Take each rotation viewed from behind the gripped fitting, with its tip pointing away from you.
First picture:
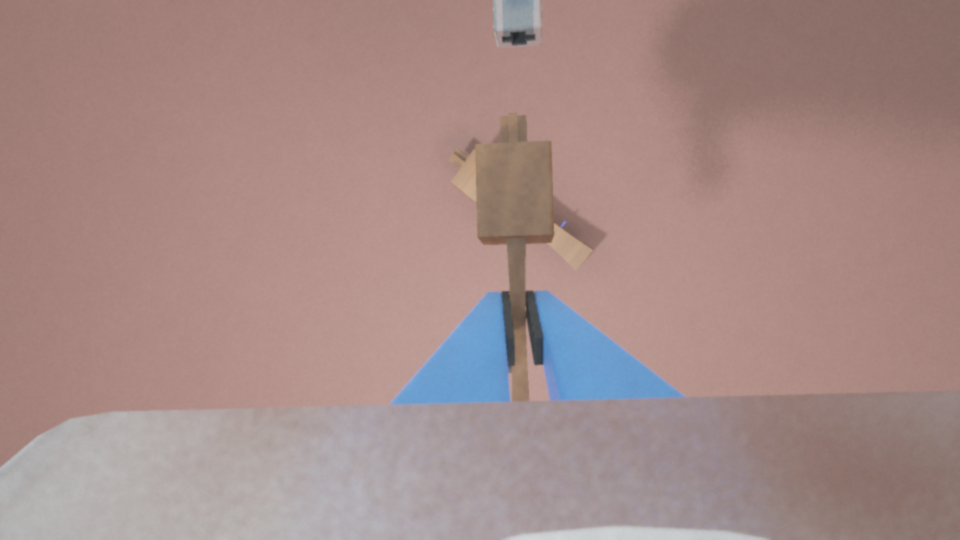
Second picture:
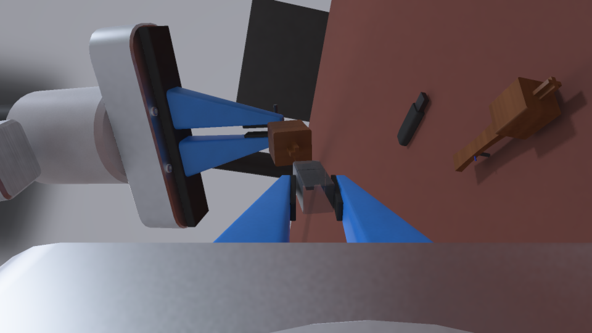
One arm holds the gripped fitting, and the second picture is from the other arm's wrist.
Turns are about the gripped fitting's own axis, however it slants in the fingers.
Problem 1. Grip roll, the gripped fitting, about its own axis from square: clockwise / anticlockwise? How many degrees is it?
4° anticlockwise
